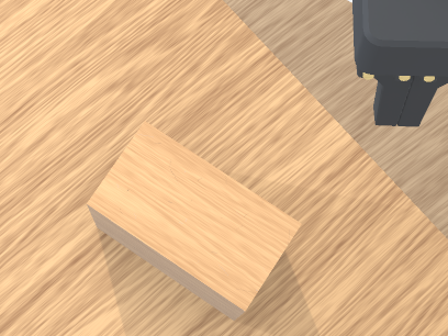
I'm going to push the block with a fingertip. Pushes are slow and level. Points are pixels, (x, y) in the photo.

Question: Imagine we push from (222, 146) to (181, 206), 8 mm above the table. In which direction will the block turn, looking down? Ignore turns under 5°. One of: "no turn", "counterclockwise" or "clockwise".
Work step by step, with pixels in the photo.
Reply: In the photo, it goes mostly down.
The center of mass is at (191, 225). Projected to the push's height, it's at (190, 234).
The push's line passes left of the center of mass.
Pushing down, left of the center of mass, turns it counterclockwise.
Answer: counterclockwise
